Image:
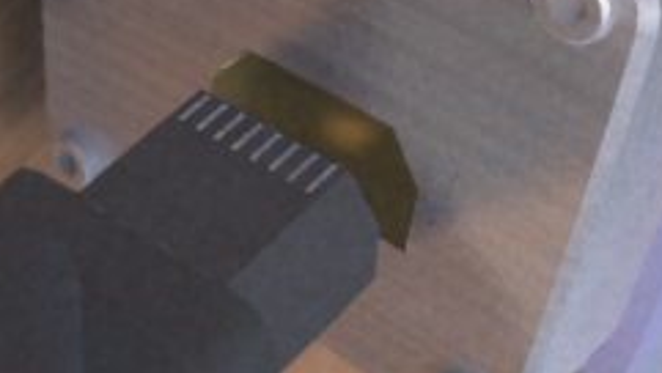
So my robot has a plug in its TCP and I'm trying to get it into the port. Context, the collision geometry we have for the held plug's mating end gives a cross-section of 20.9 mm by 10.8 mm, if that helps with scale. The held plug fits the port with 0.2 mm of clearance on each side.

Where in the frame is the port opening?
(310, 140)
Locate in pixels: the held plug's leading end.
(276, 172)
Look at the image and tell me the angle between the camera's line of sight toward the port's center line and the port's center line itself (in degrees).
49 deg
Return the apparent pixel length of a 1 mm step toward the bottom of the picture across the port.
12.1
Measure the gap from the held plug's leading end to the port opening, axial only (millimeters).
4 mm
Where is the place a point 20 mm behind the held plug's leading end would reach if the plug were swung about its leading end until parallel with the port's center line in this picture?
(102, 295)
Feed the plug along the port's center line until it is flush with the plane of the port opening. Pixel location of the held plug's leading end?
(308, 150)
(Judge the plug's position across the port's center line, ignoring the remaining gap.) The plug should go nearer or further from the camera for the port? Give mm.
Nearer, 1 mm.
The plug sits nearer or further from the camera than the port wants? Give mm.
Further, 1 mm.
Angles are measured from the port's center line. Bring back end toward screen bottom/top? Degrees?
Toward screen top, 6°
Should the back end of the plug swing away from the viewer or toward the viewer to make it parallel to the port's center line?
Toward
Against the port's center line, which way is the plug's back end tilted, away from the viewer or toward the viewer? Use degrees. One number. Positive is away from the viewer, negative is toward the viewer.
7
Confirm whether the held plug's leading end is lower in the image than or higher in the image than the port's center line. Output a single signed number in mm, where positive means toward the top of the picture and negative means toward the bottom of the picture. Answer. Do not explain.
-1
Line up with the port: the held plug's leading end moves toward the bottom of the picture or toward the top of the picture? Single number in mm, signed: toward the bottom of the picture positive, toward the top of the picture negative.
-1
